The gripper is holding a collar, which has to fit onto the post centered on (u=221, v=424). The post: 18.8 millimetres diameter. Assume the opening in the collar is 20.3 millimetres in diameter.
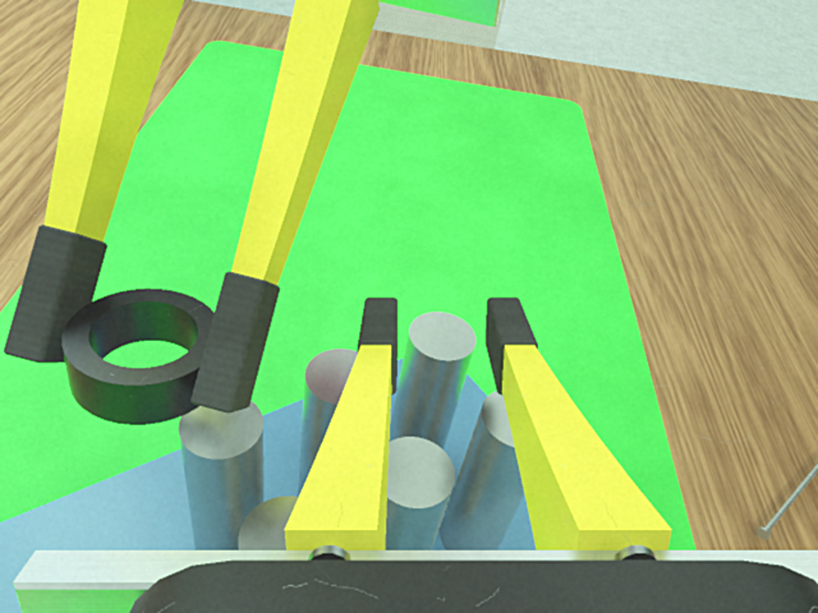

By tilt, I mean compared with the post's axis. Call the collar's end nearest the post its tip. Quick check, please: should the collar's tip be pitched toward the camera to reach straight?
No

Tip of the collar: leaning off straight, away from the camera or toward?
Toward

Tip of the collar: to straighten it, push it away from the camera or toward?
Away

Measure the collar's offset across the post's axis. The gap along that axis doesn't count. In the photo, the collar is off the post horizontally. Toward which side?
The left side

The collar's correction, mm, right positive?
13.8 mm

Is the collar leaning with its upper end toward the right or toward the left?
Its upper end is leaning toward the right.

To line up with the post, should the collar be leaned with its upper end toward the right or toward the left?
Its upper end should be leaned toward the left.

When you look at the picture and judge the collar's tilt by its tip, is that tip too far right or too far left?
The tip is too far left.
